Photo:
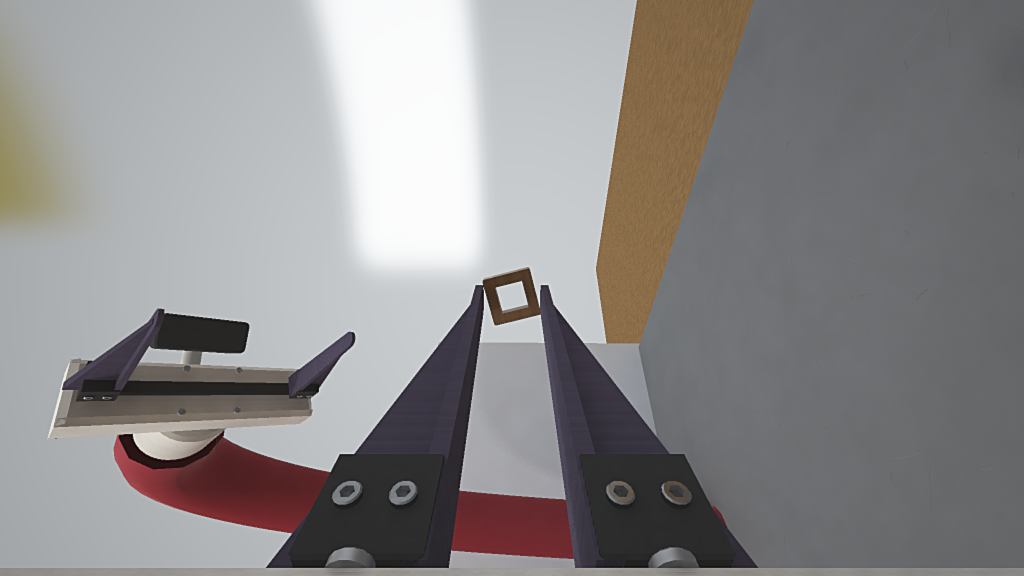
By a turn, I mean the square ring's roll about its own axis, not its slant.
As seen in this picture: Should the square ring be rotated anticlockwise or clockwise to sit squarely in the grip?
clockwise
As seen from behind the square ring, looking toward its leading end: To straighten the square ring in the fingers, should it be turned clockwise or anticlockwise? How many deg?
clockwise, 14.5°
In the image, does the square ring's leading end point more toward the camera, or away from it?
away
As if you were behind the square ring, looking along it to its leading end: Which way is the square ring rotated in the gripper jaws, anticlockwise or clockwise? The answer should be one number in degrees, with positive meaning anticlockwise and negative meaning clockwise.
14.5
